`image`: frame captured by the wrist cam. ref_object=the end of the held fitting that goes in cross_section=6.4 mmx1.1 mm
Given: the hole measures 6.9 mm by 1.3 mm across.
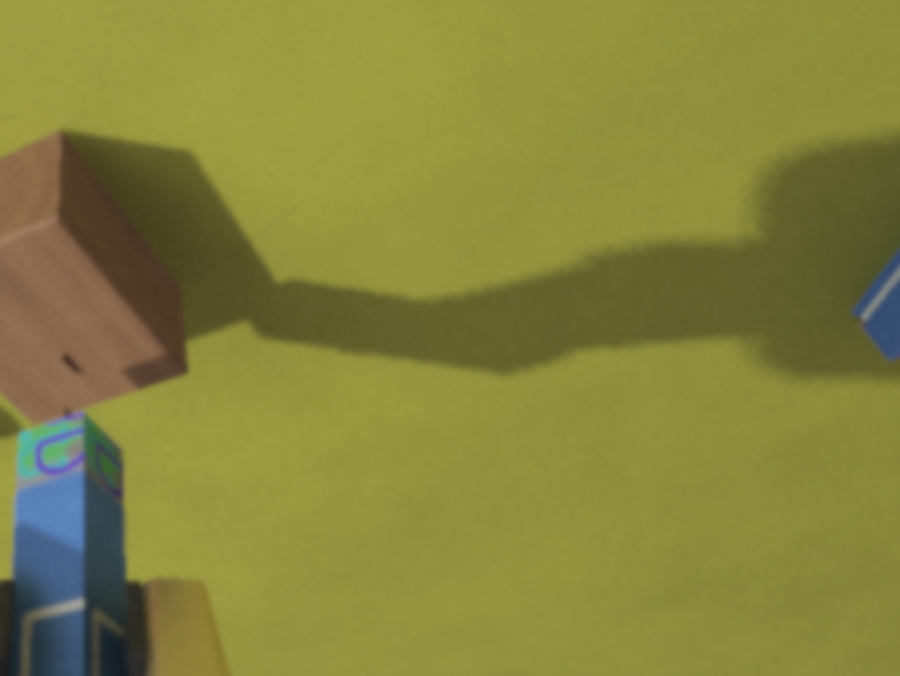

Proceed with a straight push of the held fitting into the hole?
Yes. It's lined up and straight, so slide it straight in.
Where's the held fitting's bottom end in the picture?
(71, 415)
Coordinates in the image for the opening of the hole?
(72, 365)
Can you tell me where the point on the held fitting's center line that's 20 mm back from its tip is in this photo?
(70, 519)
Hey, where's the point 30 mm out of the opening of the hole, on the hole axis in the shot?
(70, 513)
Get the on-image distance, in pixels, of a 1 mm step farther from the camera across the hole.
3.4
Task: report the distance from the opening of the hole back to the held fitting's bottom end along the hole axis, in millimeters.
11.0
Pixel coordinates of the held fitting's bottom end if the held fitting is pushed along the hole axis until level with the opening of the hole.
(72, 365)
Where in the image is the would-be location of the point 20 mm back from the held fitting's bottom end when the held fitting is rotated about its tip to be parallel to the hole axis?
(70, 519)
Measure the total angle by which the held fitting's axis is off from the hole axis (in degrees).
0
